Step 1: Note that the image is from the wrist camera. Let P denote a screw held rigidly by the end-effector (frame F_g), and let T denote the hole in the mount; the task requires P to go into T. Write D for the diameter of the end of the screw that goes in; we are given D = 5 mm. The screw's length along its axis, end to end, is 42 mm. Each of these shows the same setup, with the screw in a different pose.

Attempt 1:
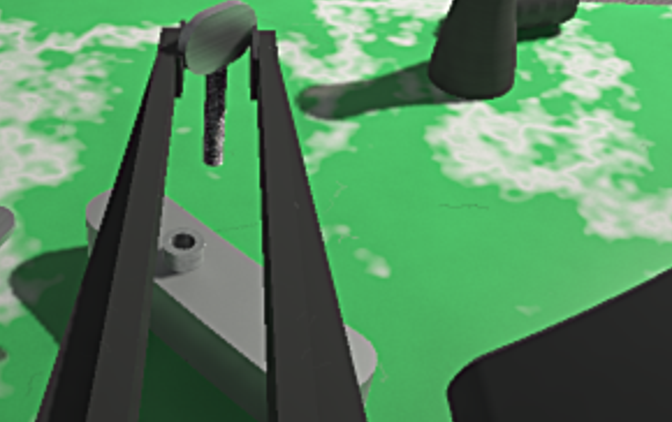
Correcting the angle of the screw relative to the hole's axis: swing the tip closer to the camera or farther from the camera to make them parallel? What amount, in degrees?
0 degrees

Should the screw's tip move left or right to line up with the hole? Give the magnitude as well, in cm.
0.66 cm left

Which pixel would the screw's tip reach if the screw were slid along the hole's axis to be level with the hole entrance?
(209, 233)

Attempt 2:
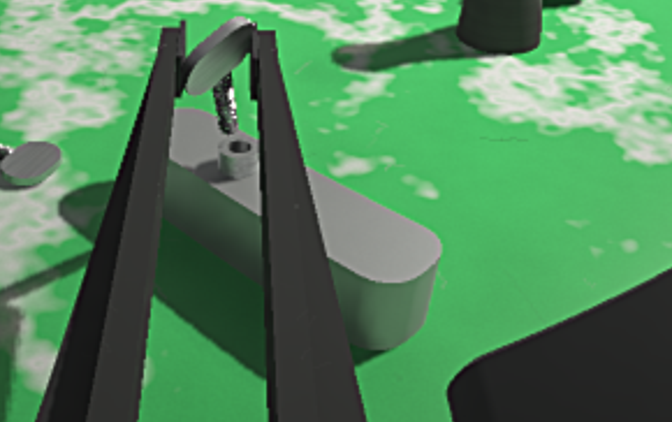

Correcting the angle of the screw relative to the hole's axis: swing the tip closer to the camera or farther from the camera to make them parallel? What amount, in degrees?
32 degrees closer

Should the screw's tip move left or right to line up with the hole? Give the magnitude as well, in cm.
0.29 cm right

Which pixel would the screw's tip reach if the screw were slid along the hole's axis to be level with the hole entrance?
(228, 140)

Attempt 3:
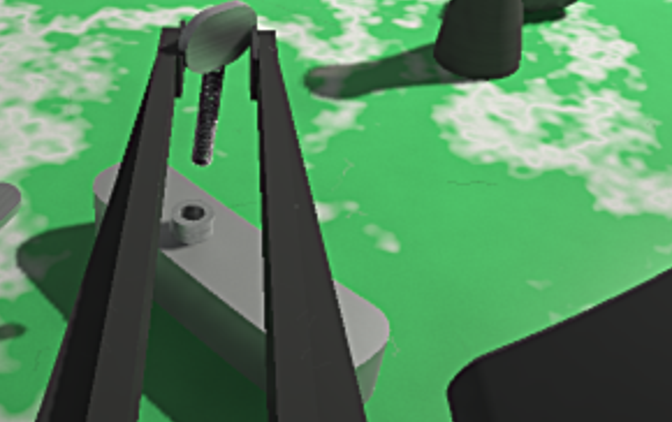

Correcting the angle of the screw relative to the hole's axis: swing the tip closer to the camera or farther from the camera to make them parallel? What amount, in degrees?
0 degrees

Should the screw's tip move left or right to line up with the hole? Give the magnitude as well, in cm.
0.18 cm left

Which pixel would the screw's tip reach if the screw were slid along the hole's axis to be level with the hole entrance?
(199, 212)

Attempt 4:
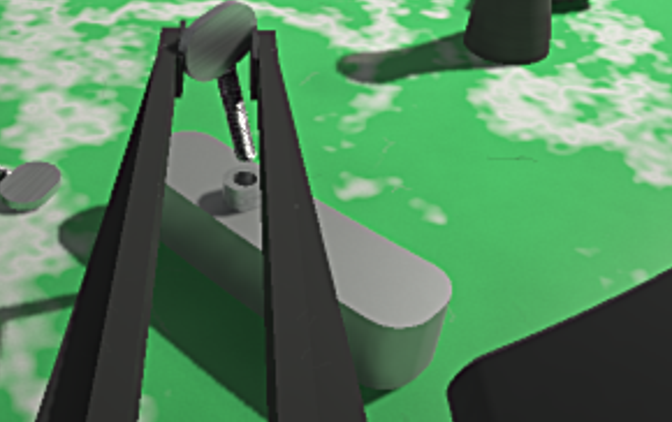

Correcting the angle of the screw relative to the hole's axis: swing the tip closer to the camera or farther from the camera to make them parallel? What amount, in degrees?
8 degrees closer

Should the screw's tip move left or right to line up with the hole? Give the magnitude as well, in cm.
0.01 cm right

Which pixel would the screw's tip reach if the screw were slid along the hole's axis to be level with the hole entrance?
(244, 178)

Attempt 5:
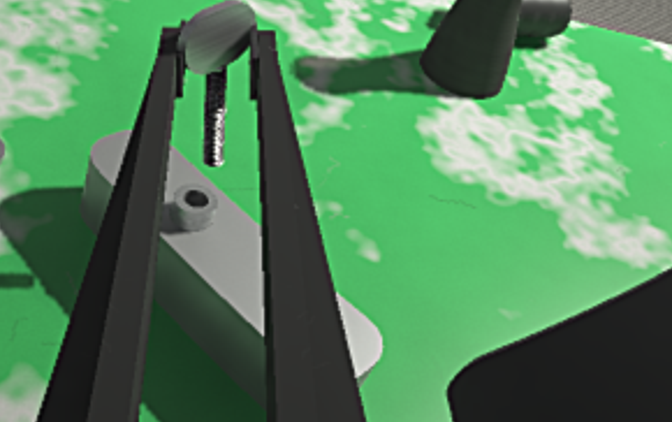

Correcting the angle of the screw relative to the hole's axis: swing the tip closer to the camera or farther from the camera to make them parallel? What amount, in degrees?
1 degree farther

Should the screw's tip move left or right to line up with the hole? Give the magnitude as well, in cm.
0.12 cm left

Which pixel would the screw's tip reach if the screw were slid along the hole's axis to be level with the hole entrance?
(203, 191)

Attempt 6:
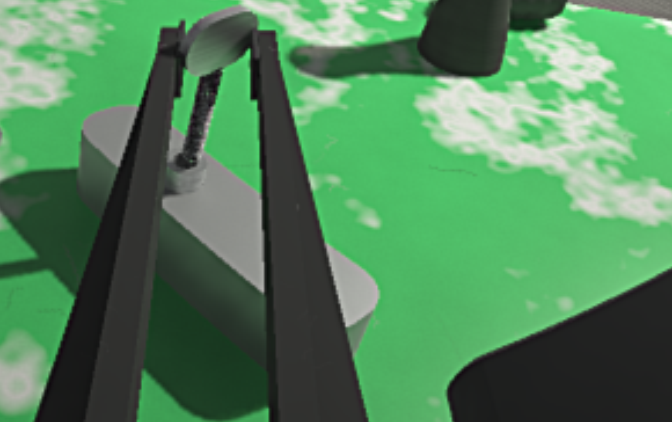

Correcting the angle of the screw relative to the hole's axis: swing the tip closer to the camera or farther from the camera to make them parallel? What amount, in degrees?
5 degrees closer

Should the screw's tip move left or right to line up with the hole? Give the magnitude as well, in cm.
0.13 cm left

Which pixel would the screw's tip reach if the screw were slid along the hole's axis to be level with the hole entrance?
(190, 164)
